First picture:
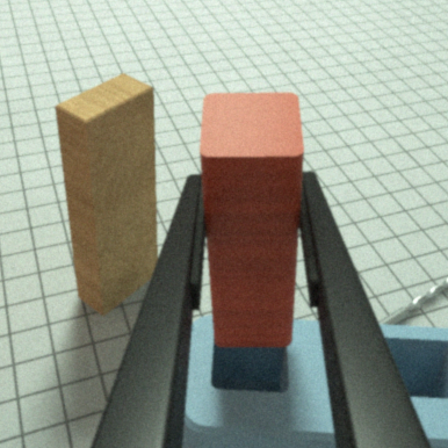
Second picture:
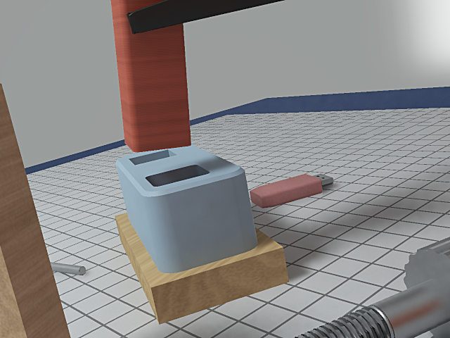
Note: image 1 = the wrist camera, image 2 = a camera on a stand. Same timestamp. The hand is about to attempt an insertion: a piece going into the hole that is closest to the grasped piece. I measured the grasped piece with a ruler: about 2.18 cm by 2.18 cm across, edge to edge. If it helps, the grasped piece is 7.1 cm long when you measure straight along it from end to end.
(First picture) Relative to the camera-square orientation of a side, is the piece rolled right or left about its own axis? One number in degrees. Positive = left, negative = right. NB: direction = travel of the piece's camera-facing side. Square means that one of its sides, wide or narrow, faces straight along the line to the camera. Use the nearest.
0
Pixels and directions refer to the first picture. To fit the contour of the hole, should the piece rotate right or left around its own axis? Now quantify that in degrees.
left, 1°
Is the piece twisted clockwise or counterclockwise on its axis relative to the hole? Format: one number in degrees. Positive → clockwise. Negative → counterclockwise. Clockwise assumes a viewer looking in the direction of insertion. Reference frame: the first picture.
-1
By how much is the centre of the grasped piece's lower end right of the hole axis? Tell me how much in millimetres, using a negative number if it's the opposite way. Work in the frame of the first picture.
0
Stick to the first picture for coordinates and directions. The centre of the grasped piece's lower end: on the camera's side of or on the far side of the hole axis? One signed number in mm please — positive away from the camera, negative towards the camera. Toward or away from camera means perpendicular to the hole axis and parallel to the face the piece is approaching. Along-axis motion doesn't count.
5
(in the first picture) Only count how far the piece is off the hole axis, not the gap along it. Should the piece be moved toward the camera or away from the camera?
toward the camera
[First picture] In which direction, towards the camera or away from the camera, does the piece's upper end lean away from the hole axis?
towards
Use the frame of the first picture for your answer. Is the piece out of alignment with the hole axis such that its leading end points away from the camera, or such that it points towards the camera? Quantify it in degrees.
away, 7°
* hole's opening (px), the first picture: (250, 357)
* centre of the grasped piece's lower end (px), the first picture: (252, 312)
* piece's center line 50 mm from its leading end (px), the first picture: (251, 191)
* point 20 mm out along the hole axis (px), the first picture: (254, 311)
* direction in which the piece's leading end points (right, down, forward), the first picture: [0.02, 0.76, 0.64]
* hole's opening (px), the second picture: (176, 175)
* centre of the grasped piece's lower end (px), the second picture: (157, 143)
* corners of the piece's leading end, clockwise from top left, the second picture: (123, 142), (177, 135), (192, 145), (134, 152)
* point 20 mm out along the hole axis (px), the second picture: (166, 124)
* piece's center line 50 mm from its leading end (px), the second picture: (145, 7)
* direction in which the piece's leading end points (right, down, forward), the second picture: [0.05, 0.97, 0.25]
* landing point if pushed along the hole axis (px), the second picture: (164, 178)
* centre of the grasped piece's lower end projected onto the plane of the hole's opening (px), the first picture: (249, 343)
